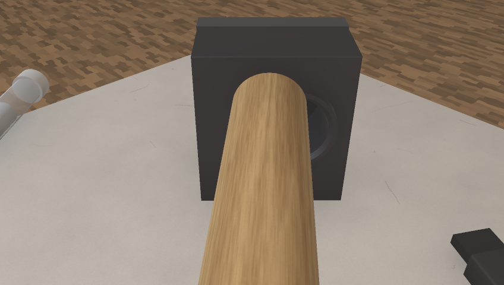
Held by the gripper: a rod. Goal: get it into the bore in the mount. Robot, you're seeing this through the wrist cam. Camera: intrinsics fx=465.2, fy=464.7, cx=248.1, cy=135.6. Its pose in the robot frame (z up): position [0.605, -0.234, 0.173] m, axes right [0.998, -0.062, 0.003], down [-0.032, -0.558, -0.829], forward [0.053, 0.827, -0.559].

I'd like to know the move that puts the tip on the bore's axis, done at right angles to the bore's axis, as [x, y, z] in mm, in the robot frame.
[12.0, -0.6, -22.1]
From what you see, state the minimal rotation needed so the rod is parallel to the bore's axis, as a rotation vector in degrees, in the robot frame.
[0, 0, 4]
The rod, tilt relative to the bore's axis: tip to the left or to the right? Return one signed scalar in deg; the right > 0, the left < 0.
4
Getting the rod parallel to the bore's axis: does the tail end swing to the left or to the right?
Right
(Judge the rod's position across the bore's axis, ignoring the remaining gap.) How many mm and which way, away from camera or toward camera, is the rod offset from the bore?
24 mm toward the camera.
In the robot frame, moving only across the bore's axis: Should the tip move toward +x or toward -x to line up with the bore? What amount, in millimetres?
+x, 12 mm
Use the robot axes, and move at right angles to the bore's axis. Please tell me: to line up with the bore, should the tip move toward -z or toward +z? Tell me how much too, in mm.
-z, 22 mm
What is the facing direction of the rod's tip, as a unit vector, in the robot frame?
[0.13, 0.99, 0.01]
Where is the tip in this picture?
(269, 106)
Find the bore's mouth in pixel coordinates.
(292, 132)
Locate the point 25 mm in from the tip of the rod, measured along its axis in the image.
(267, 140)
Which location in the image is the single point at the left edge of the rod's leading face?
(233, 109)
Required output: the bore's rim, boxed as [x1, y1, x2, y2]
[256, 100, 329, 160]
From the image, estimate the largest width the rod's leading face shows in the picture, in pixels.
74 px
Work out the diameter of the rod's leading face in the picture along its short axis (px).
63 px
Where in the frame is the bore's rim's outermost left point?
(256, 136)
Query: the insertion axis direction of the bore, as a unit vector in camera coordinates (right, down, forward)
[-0.01, -0.56, 0.83]
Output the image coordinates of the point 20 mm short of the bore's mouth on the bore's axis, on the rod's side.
(296, 157)
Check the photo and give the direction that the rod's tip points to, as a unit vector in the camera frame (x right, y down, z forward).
[0.07, -0.56, 0.82]
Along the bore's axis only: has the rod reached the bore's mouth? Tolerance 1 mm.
No
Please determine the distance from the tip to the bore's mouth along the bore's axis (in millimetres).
14 mm
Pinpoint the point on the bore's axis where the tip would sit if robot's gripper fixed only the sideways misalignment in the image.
(295, 149)
